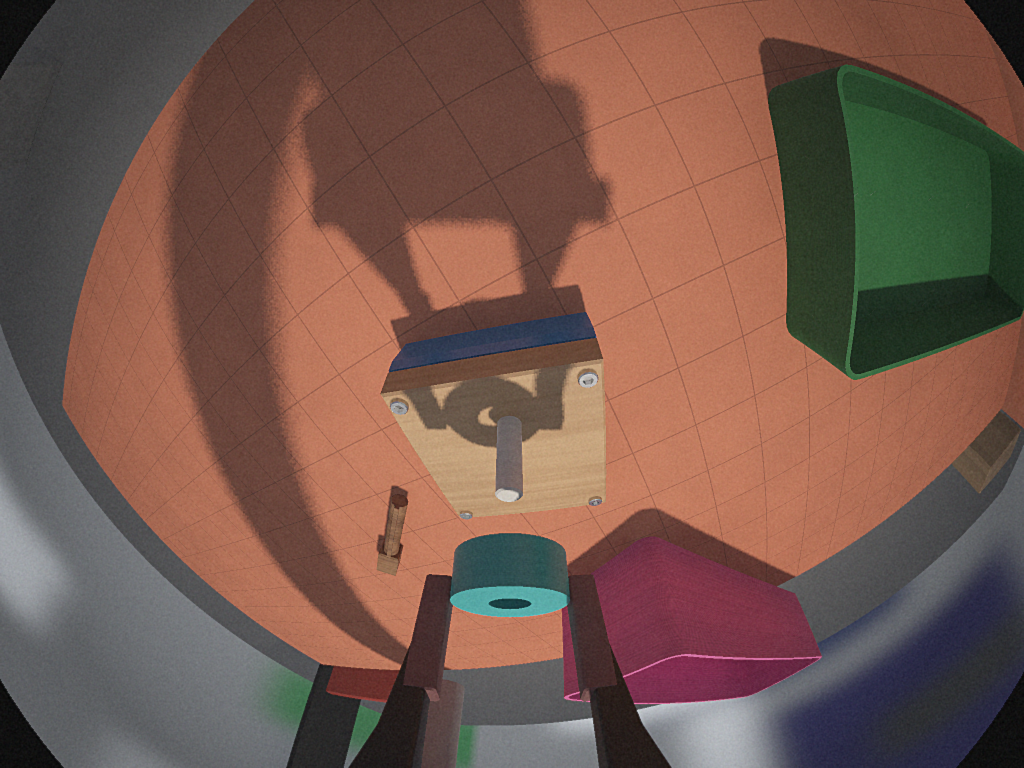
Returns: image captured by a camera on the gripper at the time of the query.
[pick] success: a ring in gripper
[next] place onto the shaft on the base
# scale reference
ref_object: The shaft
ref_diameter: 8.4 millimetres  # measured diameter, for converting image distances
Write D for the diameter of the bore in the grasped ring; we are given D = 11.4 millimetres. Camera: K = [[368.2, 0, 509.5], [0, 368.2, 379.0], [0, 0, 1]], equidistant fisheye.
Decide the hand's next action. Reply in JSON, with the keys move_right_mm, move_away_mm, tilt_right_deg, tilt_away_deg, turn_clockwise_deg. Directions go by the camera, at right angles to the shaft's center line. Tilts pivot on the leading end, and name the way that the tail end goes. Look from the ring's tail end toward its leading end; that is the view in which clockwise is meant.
{"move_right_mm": -0.3, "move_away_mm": -4.8, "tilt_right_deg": 0, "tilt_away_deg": 2, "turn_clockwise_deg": 0}
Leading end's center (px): (510, 556)
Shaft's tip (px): (509, 496)
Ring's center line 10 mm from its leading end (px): (510, 588)
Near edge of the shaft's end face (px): (509, 489)
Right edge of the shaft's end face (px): (521, 496)
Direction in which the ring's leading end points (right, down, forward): [0.00, -0.64, 0.77]
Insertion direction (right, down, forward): [0.00, -0.67, 0.75]
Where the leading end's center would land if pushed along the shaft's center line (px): (510, 503)
